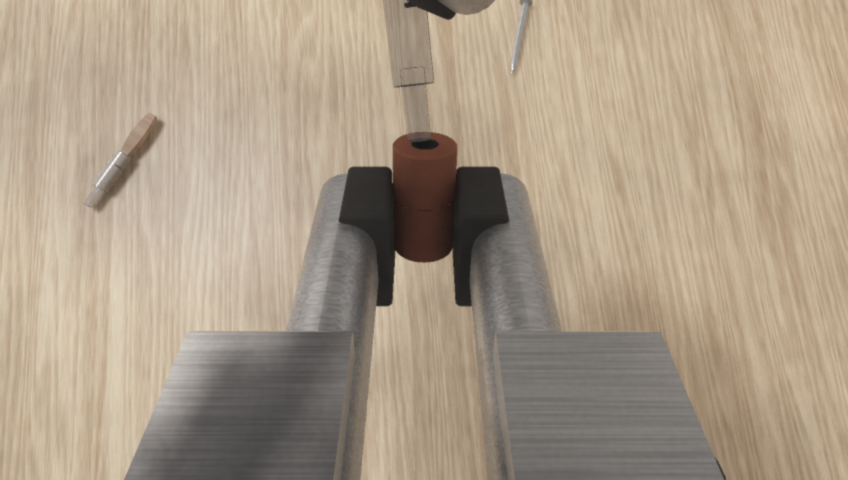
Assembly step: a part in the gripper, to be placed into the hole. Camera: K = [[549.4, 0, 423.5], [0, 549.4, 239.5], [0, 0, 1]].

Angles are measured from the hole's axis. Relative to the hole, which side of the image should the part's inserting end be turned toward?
Left

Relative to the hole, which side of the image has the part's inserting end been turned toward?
Right

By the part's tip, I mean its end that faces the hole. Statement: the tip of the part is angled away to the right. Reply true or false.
true

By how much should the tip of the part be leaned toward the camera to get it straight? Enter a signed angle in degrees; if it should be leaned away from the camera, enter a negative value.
-15°

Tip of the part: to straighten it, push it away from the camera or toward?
Away

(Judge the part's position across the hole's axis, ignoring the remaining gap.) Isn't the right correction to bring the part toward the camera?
No

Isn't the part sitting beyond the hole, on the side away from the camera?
No

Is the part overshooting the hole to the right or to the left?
left
